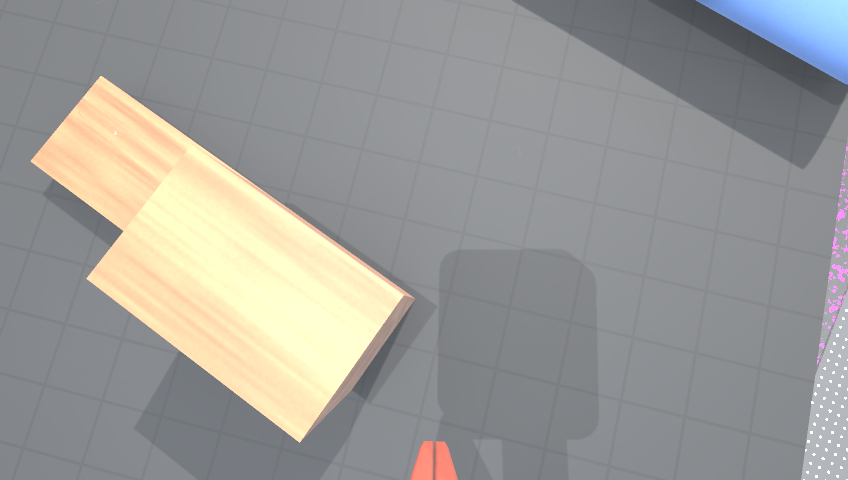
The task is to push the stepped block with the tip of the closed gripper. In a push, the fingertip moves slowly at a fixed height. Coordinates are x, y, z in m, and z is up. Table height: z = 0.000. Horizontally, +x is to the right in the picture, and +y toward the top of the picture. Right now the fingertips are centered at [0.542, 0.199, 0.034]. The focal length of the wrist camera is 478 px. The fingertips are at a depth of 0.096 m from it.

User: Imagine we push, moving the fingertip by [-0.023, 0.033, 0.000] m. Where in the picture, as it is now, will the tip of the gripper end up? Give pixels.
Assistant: [323, 284]

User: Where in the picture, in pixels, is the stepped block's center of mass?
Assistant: [257, 265]

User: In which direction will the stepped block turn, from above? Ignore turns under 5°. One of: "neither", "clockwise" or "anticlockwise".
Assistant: anticlockwise

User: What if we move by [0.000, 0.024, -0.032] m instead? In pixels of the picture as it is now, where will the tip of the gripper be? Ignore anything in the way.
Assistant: [434, 321]

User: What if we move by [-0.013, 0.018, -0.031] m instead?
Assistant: [387, 341]

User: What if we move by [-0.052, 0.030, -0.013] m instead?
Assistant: [215, 296]

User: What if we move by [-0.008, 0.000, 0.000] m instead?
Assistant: [396, 446]
